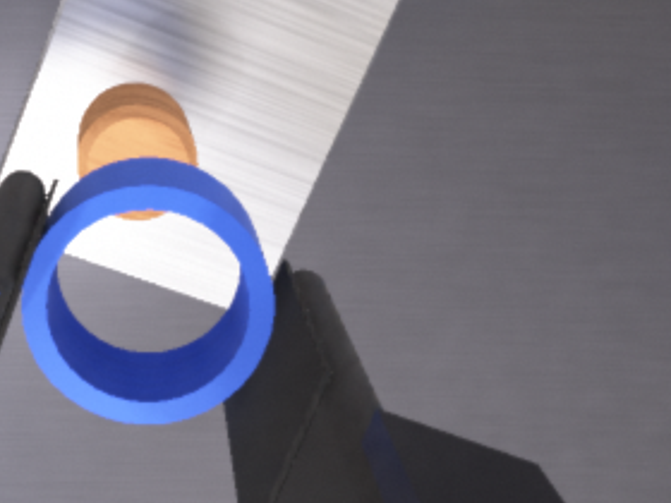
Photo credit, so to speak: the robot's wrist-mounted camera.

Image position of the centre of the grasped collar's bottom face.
(148, 267)

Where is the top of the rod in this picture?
(137, 167)

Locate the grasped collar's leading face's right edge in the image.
(260, 252)

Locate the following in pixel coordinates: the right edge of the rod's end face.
(188, 160)

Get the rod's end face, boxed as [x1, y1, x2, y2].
[87, 118, 188, 214]

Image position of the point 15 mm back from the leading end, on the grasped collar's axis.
(148, 301)

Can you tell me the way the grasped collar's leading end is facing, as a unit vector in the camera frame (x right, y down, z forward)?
[0.00, -0.25, 0.97]

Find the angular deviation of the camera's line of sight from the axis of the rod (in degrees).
17°

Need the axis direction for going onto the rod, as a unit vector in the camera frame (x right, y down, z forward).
[-0.05, -0.33, 0.94]

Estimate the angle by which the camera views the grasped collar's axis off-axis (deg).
18°

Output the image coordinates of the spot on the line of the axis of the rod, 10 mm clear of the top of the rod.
(140, 184)

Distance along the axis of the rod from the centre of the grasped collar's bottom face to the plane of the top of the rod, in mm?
45.8 mm

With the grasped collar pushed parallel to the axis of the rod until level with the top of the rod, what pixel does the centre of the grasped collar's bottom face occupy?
(135, 172)

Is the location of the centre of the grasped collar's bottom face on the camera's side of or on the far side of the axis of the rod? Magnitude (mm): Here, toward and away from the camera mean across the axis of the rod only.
far side, 1.0 mm

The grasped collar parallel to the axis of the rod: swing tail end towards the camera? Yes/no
no

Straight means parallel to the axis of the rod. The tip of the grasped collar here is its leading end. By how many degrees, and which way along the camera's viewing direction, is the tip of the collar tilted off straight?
5° away from the camera
